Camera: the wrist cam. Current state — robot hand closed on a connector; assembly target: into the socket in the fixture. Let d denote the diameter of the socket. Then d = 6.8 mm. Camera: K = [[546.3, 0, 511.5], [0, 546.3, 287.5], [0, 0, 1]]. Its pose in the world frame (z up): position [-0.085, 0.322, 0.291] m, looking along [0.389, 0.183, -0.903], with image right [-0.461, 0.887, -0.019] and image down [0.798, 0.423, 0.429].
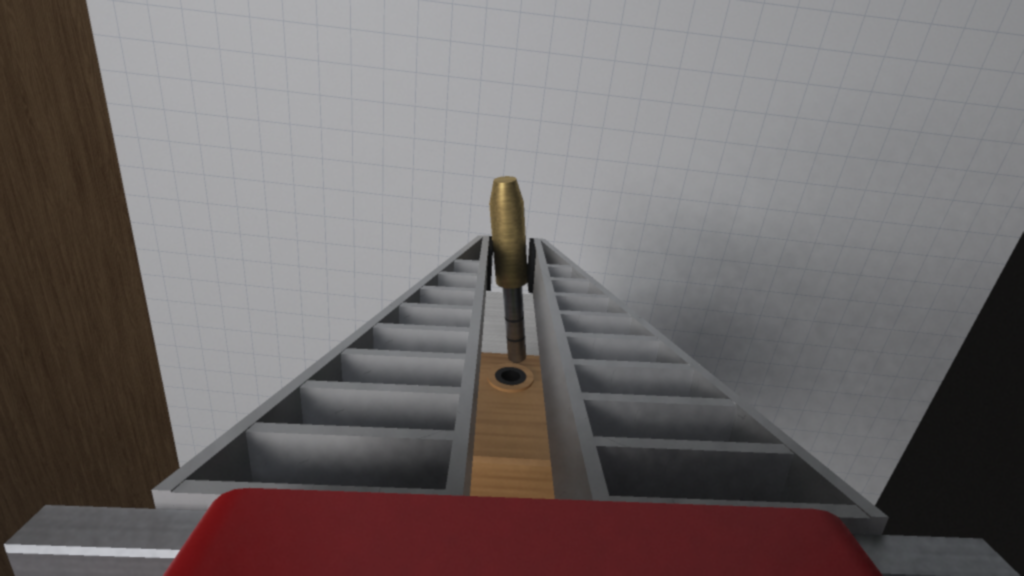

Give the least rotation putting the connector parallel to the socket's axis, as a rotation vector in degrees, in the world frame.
[1, -2, -7]
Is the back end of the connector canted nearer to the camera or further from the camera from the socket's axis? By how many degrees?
nearer, 2°
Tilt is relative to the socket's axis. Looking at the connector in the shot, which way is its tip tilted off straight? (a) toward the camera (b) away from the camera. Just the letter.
b
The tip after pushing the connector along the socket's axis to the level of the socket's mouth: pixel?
[516, 376]
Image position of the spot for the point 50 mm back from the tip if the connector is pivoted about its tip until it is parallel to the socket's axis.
[527, 219]
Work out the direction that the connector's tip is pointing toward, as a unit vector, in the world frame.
[0.86, 0.51, -0.04]
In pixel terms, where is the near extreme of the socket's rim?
[510, 381]
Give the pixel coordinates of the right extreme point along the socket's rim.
[520, 376]
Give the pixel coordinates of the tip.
[517, 359]
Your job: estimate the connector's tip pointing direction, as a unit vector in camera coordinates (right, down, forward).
[0.06, 0.89, 0.46]
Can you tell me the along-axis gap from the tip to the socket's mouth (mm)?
6.9 mm
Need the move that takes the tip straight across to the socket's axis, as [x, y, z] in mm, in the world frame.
[0.8, -1.7, 0.0]
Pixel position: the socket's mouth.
[510, 375]
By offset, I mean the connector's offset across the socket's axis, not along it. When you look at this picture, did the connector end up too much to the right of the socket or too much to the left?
right
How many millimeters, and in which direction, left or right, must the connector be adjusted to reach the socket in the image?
1.9 mm, left
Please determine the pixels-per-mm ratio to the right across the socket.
2.9
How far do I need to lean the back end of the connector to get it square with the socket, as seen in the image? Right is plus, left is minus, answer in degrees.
7°
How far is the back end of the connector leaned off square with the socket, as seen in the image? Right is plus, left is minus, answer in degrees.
-7°
